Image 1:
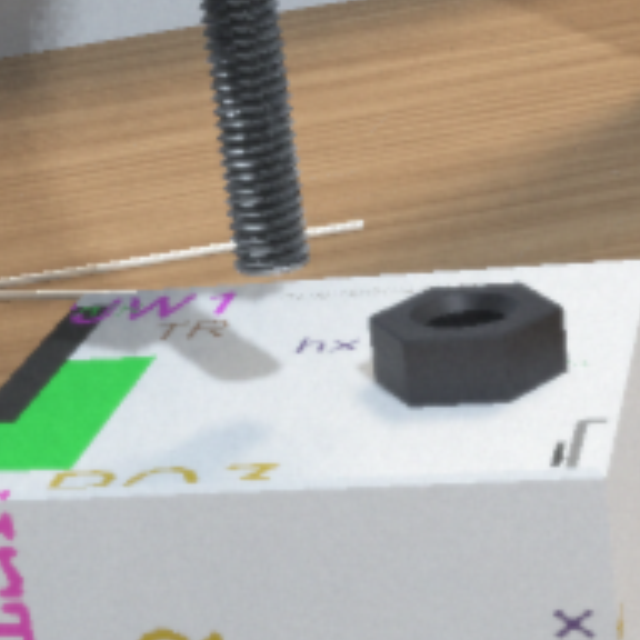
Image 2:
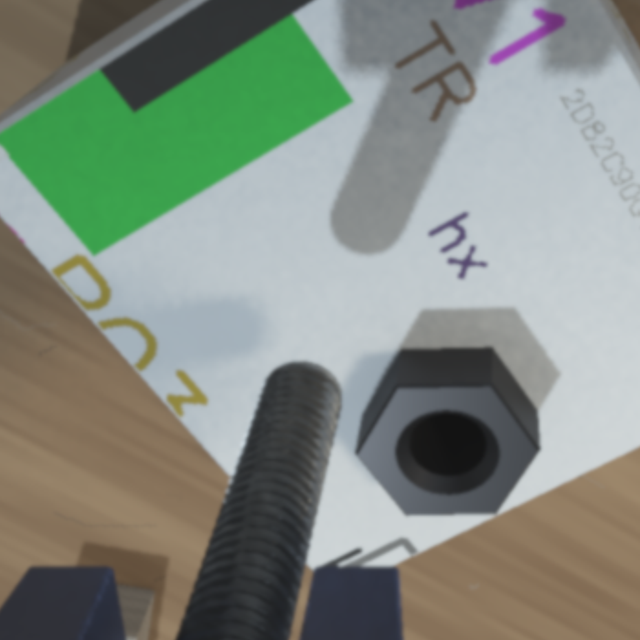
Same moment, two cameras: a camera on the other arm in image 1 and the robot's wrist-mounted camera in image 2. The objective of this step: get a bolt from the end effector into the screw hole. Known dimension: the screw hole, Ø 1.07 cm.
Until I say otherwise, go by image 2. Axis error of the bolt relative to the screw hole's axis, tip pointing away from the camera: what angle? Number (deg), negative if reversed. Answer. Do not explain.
0
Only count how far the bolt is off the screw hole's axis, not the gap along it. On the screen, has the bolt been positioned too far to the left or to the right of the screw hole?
It has been positioned too far to the left.
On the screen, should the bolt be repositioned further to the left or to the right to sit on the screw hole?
It should be repositioned further to the right.
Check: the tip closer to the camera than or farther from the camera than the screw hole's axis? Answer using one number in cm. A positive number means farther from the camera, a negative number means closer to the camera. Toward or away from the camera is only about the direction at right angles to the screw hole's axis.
-1.31
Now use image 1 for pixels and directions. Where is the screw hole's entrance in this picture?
(464, 310)
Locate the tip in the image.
(273, 265)
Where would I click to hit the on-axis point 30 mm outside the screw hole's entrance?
(441, 77)
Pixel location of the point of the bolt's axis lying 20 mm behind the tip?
(252, 109)
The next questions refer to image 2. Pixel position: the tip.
(303, 393)
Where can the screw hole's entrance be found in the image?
(447, 453)
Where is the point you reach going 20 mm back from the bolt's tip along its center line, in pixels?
(270, 507)
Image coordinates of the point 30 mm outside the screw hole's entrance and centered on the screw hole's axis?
(436, 630)
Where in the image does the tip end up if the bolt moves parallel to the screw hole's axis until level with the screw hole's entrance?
(315, 350)
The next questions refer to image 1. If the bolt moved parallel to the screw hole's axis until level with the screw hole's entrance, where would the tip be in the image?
(282, 334)
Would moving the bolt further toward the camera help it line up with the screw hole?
No
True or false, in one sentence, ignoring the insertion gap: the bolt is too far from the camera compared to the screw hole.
False, it is not too far from the camera.
